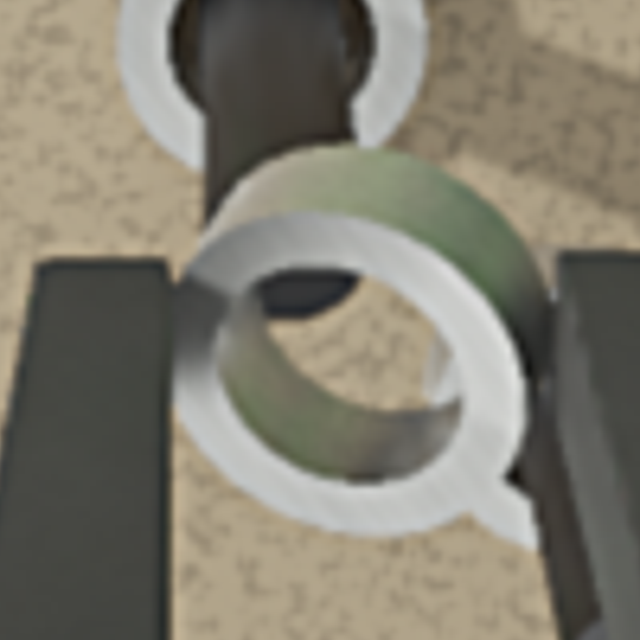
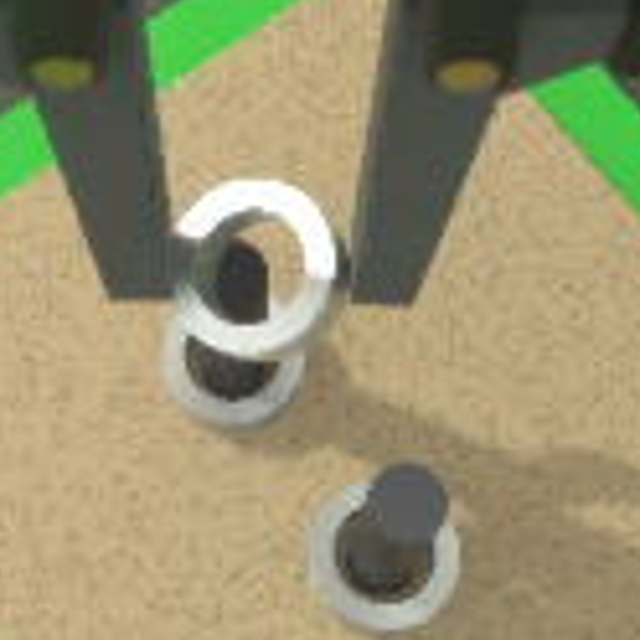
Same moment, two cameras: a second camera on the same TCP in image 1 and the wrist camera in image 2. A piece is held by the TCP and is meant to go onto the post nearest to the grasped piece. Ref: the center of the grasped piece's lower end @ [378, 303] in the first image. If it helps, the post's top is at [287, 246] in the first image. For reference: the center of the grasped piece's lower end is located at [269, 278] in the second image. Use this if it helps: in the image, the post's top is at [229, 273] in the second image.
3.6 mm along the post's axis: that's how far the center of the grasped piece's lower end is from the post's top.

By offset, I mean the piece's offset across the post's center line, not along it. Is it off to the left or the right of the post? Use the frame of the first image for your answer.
right

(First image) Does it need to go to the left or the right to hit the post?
left

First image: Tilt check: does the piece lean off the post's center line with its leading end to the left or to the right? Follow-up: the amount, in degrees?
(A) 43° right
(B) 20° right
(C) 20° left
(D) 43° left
B

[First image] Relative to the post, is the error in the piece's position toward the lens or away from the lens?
Away from the lens

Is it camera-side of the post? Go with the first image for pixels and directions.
No.
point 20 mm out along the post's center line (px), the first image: [300, 411]
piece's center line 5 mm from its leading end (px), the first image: [351, 353]
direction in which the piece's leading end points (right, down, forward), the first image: [0.32, -0.42, 0.85]
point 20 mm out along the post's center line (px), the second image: [226, 209]
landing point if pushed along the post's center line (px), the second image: [269, 288]
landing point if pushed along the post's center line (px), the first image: [374, 275]

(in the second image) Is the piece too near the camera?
Yes

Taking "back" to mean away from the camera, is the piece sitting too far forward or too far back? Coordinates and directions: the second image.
too far forward

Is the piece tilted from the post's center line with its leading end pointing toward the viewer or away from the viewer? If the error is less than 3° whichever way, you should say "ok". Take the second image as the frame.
away

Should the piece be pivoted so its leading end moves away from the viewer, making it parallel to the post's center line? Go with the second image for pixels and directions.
no

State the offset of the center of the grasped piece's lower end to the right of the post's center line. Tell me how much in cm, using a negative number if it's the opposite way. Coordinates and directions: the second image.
0.5

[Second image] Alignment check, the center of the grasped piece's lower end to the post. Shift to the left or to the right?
left
